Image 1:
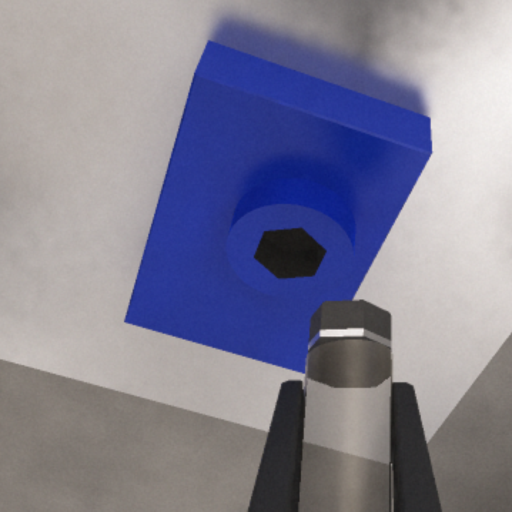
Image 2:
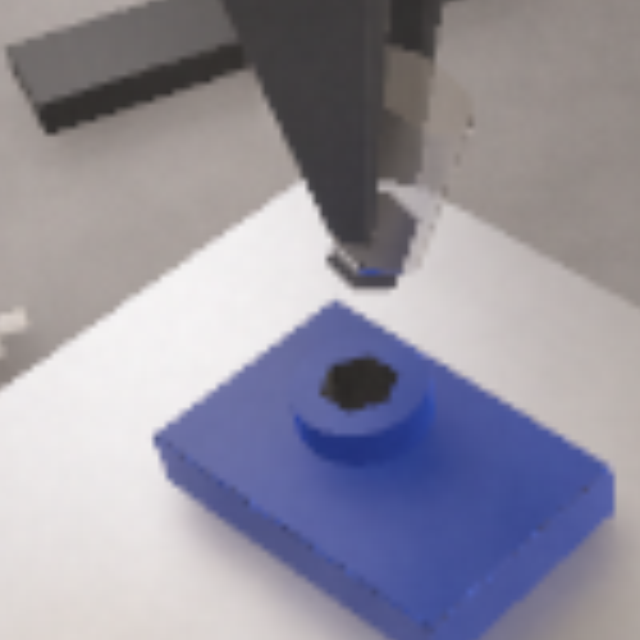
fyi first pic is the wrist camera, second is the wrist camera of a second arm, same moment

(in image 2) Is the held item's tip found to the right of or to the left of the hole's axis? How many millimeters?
Right, 4.9 mm
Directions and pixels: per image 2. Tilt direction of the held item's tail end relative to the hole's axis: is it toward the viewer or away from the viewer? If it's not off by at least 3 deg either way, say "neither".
Toward
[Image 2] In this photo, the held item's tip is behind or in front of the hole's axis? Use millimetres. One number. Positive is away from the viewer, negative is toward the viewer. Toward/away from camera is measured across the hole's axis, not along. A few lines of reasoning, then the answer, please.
Image 2: tip at (365, 263), hole at (358, 383)
Image 1: tip at (350, 313), hole at (289, 254)
Let g be the gap along the axis, d the offset away from image 2's camera, and s the offset to the right in image 2
s ≈ 4.9 mm
In image 2 it looks 18.8 mm out along the axis: 0.71 g + 0.7 d - 0.01 s = 18.8
In image 1 it looks 7.9 mm out along the axis: 0.68 g - 0.5 d + 0.54 s = 7.9
Solving: g = 15.8 mm, d = 10.9 mm
Final answer: 10.9
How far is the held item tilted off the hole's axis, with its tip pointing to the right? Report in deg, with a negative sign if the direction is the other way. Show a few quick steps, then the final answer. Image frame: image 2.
Tip at (365, 263)
30 mm back along its center line: (406, 137)
If it were straight, that would be at (335, 113)
The difference has a component of 63.9 px to the right
At about 6.72 px/mm, that's 63.9 / 6.72 = 9.5 mm
Its tail end leans asin(9.5 / 30) = 18° that way, so its tip points to the left
Final answer: -18
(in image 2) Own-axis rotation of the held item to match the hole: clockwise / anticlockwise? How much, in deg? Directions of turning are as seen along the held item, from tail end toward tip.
Clockwise, 1 deg
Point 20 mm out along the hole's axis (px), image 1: (275, 338)
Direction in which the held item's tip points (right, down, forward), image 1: [0.05, -0.86, 0.51]
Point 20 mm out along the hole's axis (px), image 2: (339, 294)
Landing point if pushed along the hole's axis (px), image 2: (378, 333)
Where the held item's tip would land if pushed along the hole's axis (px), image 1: (354, 248)
